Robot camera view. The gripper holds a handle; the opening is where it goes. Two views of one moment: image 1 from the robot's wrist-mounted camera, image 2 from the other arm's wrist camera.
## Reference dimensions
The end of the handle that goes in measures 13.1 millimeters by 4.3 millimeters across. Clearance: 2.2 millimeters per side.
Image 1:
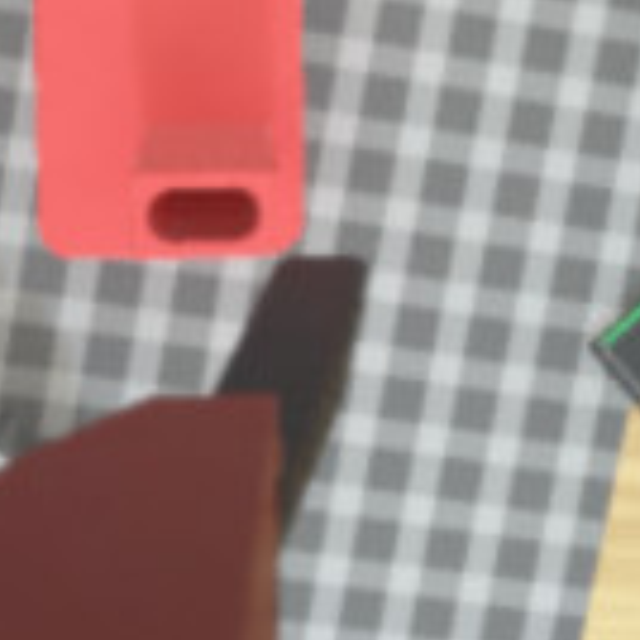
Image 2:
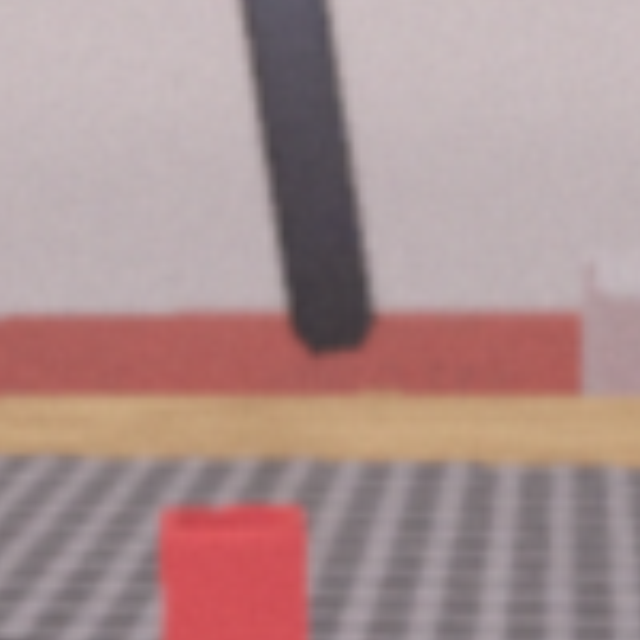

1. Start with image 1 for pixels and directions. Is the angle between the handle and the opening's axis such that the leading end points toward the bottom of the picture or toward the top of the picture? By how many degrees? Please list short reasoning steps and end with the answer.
Leading end at (323, 265)
50 mm back along its center line: (286, 369)
If it were straight, that would be at (349, 399)
The difference has a component of 30.5 px toward the top of the picture
At about 9.24 px/mm, that's 30.5 / 9.24 = 3.3 mm
Its tail end leans asin(3.3 / 50) = 4° that way, so its leading end points toward the bottom of the picture
Answer: Down, 4°
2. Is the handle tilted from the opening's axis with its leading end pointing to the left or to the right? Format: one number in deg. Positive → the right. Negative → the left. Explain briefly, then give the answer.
Leading end at (323, 265)
50 mm back along its center line: (286, 369)
If it were straight, that would be at (349, 399)
The difference has a component of 62.1 px to the left
At about 9.52 px/mm, that's 62.1 / 9.52 = 6.5 mm
Its tail end leans asin(6.5 / 50) = 7° that way, so its leading end points to the right
Answer: 7
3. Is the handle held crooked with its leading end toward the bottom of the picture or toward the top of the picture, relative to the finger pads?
Down
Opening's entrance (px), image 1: (204, 215)
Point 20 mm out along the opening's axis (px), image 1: (201, 251)
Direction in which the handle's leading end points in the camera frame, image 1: [0.02, -0.05, 1.00]
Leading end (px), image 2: (337, 352)
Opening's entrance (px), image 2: (231, 518)
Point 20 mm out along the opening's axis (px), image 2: (227, 392)
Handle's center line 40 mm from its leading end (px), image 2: (297, 90)
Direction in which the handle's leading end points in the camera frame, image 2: [0.14, 0.94, 0.30]
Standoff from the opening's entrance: 25.9 mm
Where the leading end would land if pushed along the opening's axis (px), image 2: (339, 516)
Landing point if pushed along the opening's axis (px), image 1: (314, 217)
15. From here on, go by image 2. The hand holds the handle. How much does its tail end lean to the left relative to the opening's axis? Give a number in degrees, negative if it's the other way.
8
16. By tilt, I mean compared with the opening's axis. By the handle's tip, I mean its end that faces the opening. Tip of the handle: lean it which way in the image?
Left
